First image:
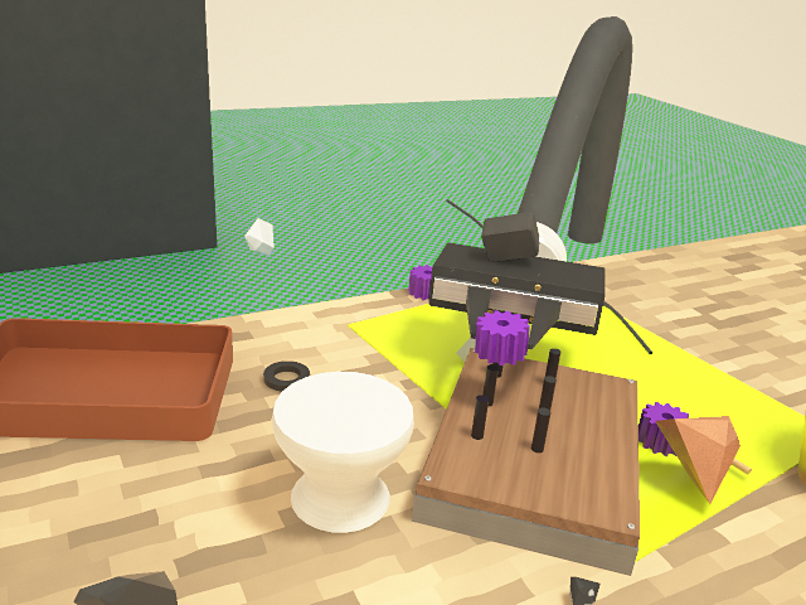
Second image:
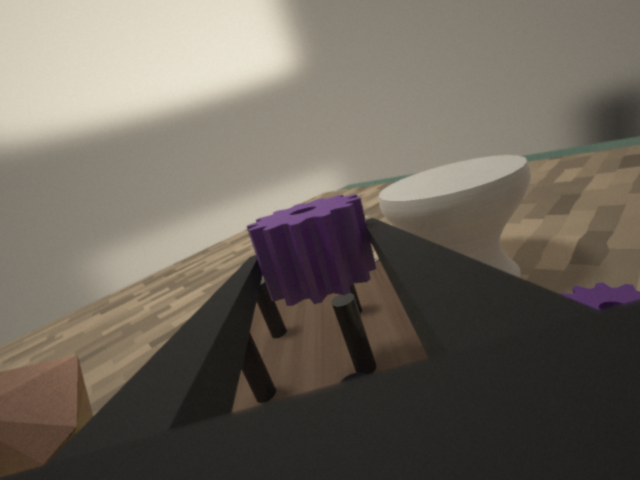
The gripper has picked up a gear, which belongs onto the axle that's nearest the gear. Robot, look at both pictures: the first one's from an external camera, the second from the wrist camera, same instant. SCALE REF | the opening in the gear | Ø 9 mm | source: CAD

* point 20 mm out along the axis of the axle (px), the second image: [325, 249]
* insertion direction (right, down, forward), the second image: [0.31, 0.91, 0.28]
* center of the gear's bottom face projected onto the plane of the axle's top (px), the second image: [332, 307]
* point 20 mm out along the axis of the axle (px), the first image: [496, 343]
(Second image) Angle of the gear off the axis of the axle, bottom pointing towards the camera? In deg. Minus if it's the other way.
1
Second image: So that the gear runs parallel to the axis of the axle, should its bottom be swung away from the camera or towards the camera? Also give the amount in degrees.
away, 1°
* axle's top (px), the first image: [492, 367]
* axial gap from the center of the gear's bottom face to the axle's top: 12.3 mm
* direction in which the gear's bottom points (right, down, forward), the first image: [0.00, 0.88, 0.47]
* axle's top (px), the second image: [342, 299]
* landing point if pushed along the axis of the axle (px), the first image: [498, 366]
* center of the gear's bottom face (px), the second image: [321, 277]
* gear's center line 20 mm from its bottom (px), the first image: [502, 327]
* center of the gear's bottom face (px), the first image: [500, 351]
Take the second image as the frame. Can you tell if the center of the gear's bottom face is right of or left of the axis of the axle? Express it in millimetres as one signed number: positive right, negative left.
-4.3
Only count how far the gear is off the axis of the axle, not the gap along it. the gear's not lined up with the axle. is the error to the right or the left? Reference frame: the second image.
to the left
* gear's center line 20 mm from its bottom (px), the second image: [306, 221]
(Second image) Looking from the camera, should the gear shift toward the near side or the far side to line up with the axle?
Far side
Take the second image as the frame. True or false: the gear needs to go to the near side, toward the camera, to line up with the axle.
False
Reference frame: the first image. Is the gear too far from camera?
Yes
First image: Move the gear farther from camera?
No
